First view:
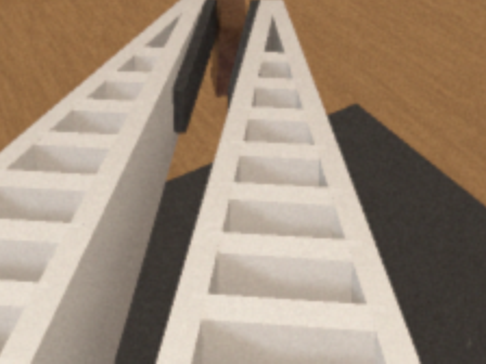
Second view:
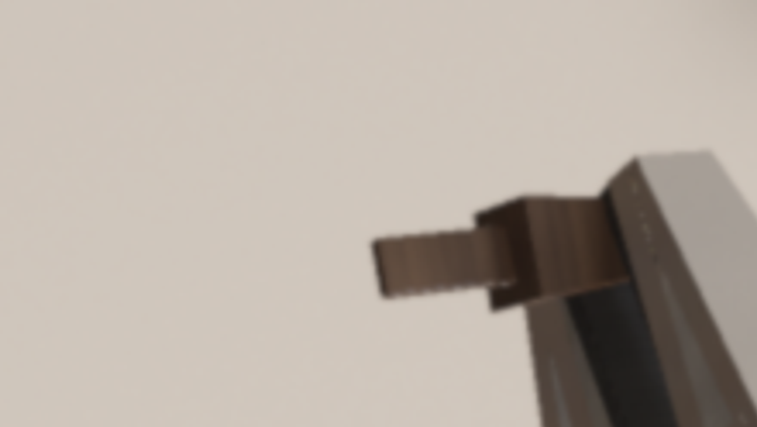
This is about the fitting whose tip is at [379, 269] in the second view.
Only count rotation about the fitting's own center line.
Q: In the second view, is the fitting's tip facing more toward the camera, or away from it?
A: toward

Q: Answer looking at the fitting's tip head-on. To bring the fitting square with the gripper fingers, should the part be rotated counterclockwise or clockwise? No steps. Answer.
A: counterclockwise

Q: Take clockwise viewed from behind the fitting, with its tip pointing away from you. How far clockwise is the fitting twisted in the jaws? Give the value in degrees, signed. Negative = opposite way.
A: -17

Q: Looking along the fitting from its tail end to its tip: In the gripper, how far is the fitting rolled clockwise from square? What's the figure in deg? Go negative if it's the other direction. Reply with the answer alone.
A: -17

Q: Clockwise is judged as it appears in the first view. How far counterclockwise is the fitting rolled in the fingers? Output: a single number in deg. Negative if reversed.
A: 17
